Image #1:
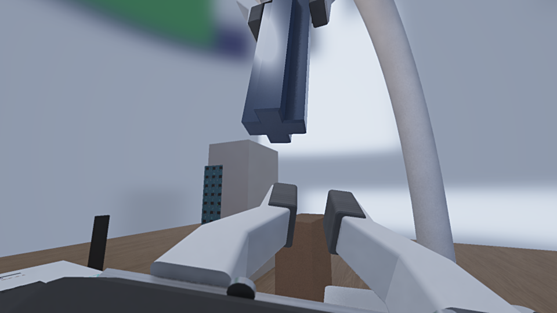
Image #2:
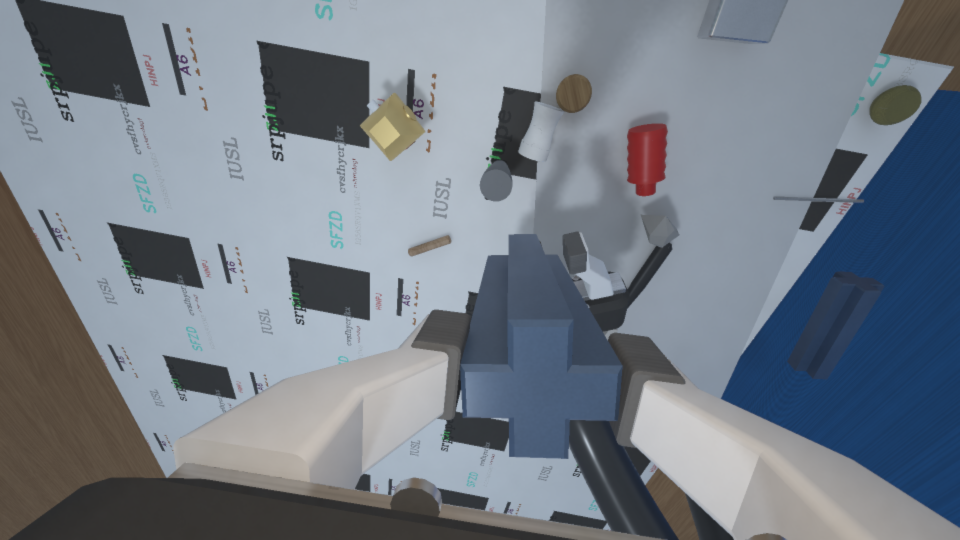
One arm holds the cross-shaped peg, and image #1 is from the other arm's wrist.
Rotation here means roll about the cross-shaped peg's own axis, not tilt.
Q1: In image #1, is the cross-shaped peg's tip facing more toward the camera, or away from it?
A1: Toward

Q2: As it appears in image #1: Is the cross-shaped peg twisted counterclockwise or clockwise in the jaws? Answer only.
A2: Clockwise

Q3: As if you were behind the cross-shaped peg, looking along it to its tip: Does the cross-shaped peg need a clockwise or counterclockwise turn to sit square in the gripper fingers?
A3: Clockwise
